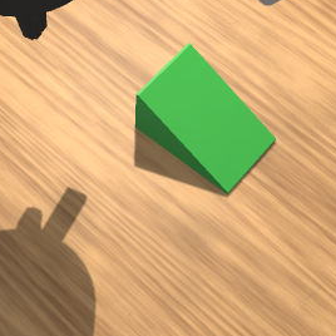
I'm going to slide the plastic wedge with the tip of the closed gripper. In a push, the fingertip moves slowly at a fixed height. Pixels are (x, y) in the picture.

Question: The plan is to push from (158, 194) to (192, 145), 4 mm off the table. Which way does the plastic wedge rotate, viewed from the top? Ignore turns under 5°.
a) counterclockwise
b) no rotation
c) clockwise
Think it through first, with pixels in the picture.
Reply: In the picture, it goes mostly up.
The center of mass is at (193, 113). Projected to the push's height, it's at (192, 121).
The push's line passes right of the center of mass.
Pushing up, right of the center of mass, turns it counterclockwise.
Answer: a
